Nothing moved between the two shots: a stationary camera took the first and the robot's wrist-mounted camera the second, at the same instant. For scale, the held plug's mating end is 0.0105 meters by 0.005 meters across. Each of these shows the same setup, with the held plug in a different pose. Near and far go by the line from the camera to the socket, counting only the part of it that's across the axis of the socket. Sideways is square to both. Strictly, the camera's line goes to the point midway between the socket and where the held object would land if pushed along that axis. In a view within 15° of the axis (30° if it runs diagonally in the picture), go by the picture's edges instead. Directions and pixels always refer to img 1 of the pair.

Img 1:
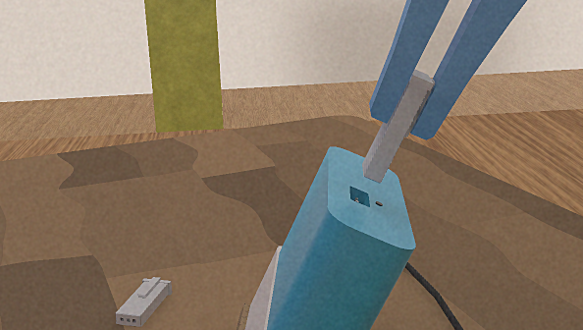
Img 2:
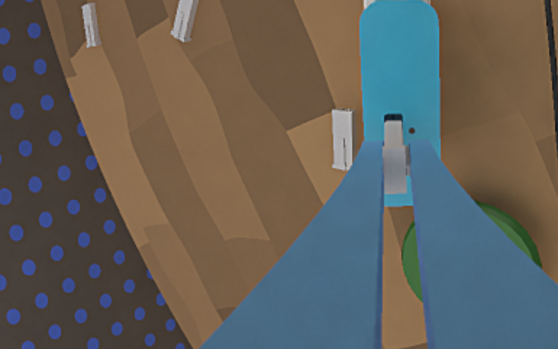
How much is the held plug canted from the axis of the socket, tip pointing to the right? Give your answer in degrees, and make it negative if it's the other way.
0
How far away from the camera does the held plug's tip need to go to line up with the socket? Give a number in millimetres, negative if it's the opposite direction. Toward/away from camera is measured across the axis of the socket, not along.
0.0
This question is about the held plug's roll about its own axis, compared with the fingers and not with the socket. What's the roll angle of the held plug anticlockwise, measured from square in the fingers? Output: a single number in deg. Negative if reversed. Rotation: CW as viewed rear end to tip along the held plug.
0
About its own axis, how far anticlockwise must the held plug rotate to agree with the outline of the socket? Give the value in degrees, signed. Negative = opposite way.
0
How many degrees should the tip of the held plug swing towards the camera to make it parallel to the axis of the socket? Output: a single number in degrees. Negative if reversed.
0
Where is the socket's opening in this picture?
(359, 196)
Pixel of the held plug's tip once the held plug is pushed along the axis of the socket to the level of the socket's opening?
(359, 196)
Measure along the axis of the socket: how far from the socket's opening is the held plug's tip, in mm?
7.0 mm

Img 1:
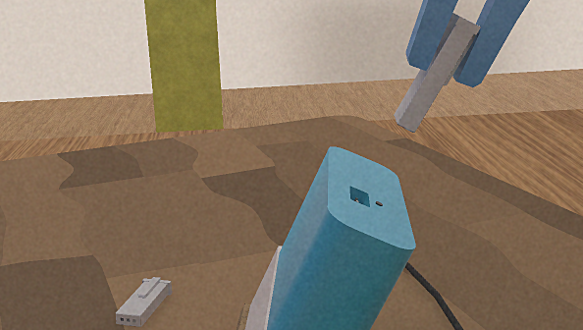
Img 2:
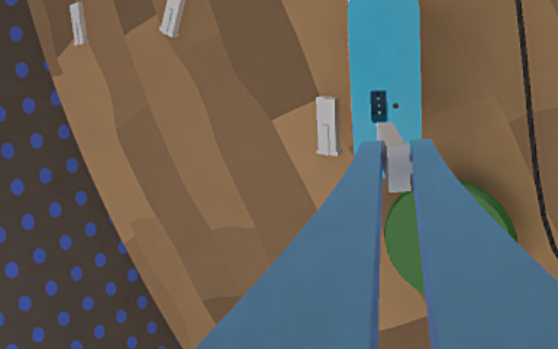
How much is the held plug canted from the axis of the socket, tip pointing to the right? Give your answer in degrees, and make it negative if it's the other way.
-4
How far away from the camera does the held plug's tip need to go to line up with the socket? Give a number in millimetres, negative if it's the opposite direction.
4.7
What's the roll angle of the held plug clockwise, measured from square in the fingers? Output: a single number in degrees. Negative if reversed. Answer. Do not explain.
0
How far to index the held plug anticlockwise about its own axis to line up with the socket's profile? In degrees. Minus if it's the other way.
0
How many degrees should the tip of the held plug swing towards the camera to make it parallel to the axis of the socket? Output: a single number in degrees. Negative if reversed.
-2
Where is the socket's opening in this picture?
(359, 196)
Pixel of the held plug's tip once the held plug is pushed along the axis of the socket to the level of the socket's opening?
(363, 203)
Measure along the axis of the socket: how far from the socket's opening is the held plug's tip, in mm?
23.8 mm

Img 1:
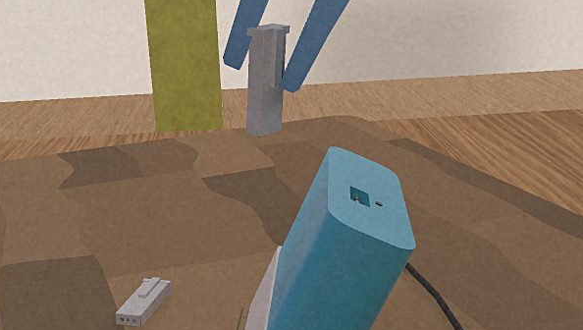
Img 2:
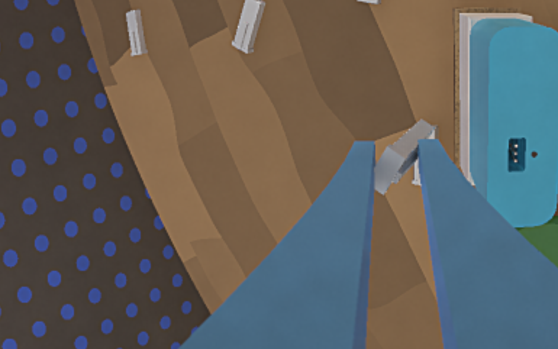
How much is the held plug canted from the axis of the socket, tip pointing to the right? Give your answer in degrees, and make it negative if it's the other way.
20
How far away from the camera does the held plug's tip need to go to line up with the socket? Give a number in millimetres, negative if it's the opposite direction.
-5.2
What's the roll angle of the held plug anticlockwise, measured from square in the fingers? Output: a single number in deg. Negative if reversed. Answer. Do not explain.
-31
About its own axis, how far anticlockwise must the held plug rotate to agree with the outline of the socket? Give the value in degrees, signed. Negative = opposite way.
32
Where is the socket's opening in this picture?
(359, 196)
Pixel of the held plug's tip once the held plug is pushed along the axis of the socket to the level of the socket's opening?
(258, 143)
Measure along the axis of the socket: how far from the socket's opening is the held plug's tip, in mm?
3.9 mm

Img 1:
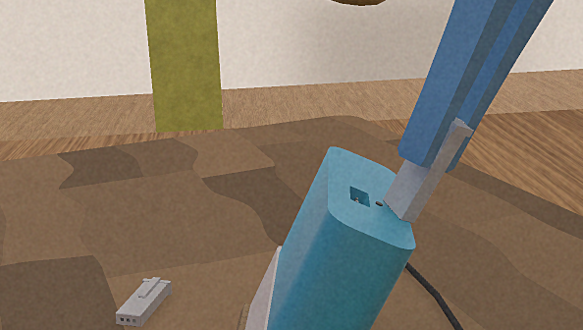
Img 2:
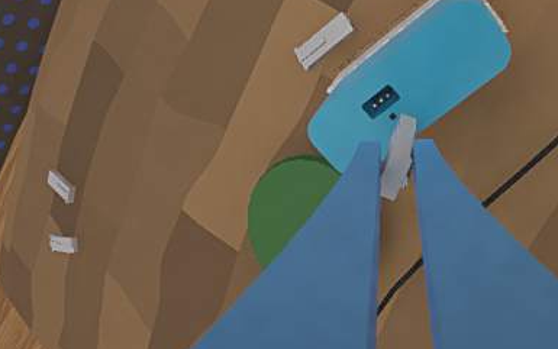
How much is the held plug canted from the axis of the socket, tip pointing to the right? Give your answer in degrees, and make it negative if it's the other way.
-2
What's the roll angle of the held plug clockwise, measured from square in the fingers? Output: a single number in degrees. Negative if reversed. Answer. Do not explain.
23
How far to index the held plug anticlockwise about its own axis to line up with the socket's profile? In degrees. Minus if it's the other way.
-28
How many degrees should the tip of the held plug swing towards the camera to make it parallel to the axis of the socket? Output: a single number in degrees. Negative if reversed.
1
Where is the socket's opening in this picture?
(359, 196)
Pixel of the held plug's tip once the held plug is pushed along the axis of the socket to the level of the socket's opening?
(397, 212)
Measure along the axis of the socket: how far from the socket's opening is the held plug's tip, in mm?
0.4 mm

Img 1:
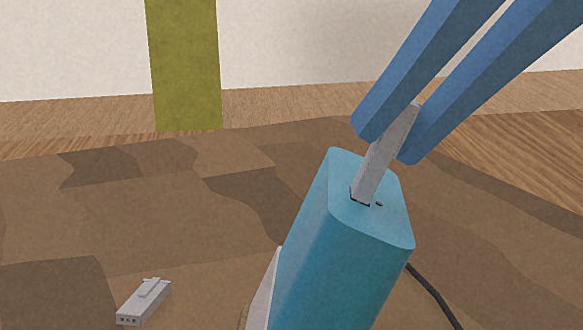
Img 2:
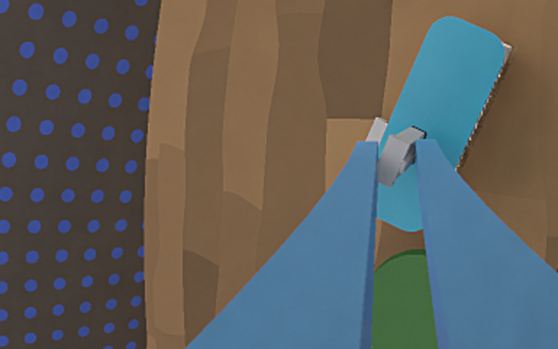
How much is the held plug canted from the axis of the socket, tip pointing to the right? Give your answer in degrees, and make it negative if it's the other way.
0
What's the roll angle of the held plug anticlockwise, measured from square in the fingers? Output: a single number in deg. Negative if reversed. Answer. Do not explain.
-26
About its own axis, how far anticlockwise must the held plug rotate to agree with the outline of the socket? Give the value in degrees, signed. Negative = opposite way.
0
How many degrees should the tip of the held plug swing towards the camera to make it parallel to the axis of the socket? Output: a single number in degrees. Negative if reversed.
0
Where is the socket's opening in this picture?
(359, 196)
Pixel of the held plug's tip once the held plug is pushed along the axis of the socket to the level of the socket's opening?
(358, 195)
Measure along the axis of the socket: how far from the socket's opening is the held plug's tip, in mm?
0.2 mm

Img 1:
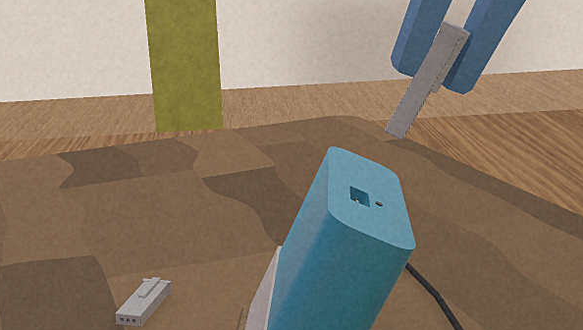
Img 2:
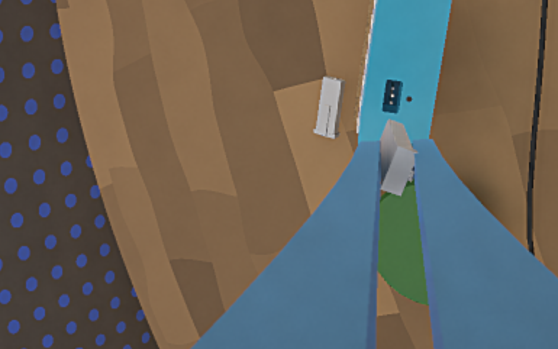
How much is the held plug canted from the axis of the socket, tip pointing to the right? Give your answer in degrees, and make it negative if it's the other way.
-3
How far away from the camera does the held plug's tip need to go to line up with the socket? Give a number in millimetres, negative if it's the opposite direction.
7.8
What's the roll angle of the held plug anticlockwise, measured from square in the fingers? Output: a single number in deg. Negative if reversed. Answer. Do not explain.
-24
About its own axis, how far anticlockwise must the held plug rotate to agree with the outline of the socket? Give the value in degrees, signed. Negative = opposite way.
13
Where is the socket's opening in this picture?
(359, 196)
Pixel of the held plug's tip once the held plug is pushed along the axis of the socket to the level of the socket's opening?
(358, 205)
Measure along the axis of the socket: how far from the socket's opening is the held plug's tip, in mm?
21.6 mm
